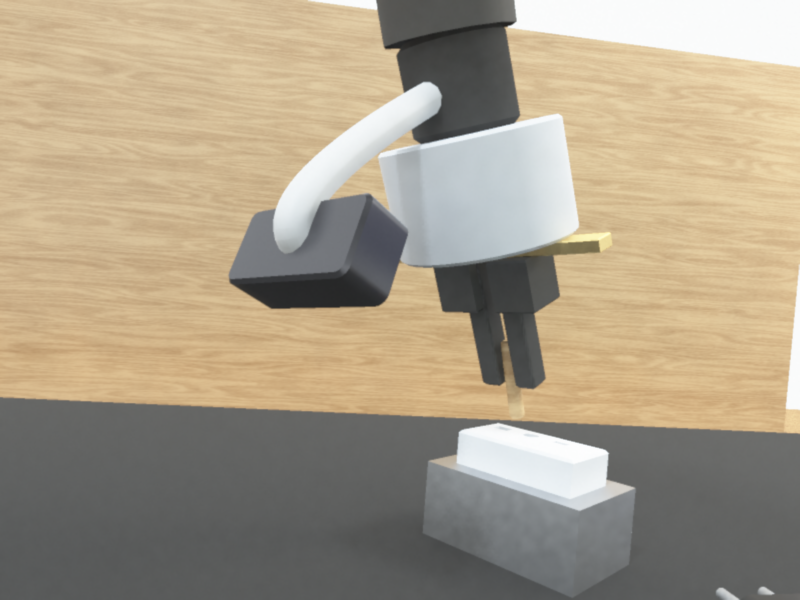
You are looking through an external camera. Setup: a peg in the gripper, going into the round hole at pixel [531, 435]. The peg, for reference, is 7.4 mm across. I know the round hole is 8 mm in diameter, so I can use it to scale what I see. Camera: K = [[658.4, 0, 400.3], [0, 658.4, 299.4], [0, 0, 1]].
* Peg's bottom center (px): (517, 417)
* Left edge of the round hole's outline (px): (522, 434)
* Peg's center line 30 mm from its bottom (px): (510, 357)
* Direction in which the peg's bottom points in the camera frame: [0.13, 0.99, 0.04]
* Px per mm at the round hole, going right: 2.1
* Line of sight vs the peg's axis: 76.8°
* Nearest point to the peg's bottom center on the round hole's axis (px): (532, 420)
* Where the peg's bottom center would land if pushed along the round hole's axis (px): (516, 432)
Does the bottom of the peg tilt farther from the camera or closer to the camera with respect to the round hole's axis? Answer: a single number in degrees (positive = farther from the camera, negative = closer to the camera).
2.6
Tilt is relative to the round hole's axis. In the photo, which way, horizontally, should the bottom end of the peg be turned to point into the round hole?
Left
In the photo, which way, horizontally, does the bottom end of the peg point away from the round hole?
Right
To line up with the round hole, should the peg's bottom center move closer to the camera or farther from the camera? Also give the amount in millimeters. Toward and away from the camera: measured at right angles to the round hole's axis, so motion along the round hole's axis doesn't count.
Unclear from this view: somewhere between 7.0 mm closer and 3.0 mm farther. I'd look again from closer, or from another side.
